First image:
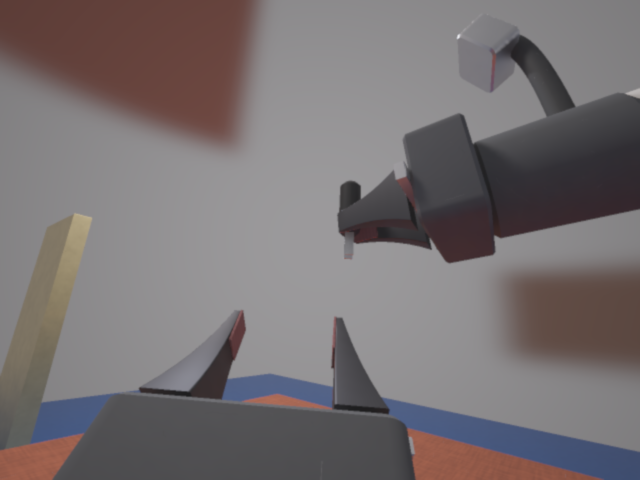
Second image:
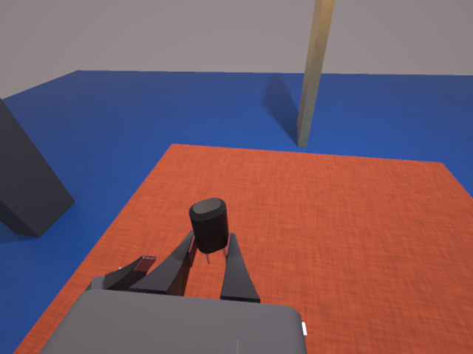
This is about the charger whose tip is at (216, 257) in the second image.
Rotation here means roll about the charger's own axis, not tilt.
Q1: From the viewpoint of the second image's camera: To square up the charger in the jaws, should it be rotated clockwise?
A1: Yes
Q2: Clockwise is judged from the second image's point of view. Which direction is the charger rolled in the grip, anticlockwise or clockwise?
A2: Anticlockwise
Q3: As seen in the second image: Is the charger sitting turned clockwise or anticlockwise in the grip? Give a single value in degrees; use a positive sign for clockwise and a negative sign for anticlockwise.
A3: -27
